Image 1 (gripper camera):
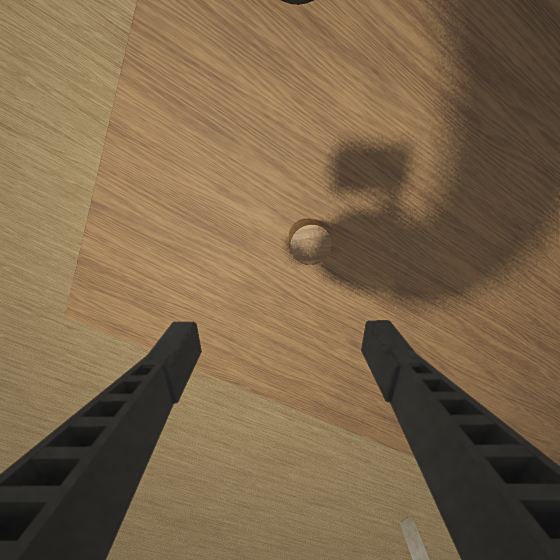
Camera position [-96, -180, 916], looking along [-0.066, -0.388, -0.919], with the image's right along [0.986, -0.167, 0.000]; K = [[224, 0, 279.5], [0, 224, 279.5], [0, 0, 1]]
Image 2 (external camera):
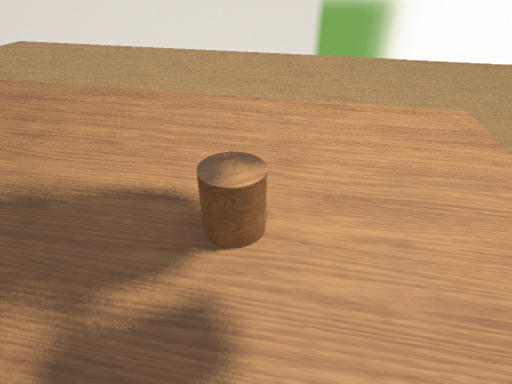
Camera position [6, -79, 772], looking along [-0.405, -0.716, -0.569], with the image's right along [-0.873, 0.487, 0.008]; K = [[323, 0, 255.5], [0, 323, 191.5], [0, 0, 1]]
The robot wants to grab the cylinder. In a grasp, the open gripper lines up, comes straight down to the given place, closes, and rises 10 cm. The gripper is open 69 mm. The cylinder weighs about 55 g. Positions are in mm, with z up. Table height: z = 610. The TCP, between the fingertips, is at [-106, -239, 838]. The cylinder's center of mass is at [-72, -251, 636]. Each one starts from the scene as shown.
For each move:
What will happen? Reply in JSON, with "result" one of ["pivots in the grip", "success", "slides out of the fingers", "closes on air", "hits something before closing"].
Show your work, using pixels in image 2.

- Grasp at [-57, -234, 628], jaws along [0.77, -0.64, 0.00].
Open fingertips: [176, 221] and [275, 234]
Their height above the table: 18 mm
Way in: clear.
The fingers overlap it by 34 mm from their tips.
They meet a corner or a slope.
That's too steep for friction to hold.
Answer: {"result": "slides out of the fingers"}

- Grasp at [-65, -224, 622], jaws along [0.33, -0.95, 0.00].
Open fingertips: [208, 216] and [282, 264]
Their height above the table: 12 mm
Way in: a finger hits the cylinder at [198, 164].
Answer: {"result": "hits something before closing"}

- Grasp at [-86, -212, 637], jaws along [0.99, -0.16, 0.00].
Open fingertips: [227, 234] and [325, 211]
Their height above the table: 27 mm
Way in: clear.
Between the pads: nothing. They close 5 mm to the side of it.
Answer: {"result": "closes on air"}

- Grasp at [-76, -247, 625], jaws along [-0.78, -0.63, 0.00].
Open fingertips: [220, 242] and [258, 188]
Their height above the table: 15 mm
Way in: clear.
The fingers overlap it by 37 mm from their tips.
Width at the pads: 47 mm
Once gripped, the pads press on it head-on.
Weight: about 55 g
Center of mass: [233, 199], 6 mm horizontally from the middle of where it's gripped
The pads can hold that.
Answer: {"result": "success"}

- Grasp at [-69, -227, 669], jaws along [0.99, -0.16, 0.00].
Open fingertips: [186, 186] and [295, 166]
Their height above the table: 59 mm
Way in: clear.
Between the pads: nothing. They close 8 mm short of it.
Answer: {"result": "closes on air"}

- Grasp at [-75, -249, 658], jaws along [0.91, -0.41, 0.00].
Open fingertips: [185, 174] and [287, 170]
Their height above the table: 48 mm
Way in: clear.
The fingers overlap it by 3 mm from their tips.
Width at the pads: 47 mm
Once gripped, the pads press on it head-on.
Weight: about 55 g
Center of mass: [233, 199], 1 mm horizontally from the middle of where it's gripped
The pads can hold that.
Answer: {"result": "success"}

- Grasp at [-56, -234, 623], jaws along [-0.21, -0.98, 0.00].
Open fingertips: [213, 204] and [235, 270]
Their height above the table: 13 mm
Way in: a finger hits the cylinder at [205, 159].
Answer: {"result": "hits something before closing"}

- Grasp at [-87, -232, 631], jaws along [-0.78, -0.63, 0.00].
Open fingertips: [245, 243] and [280, 186]
Their height above the table: 21 mm
Way in: clear.
The fingers overlap it by 30 mm from their tips.
They meet a corner or a slope.
That's too steep for friction to hold.
Answer: {"result": "slides out of the fingers"}
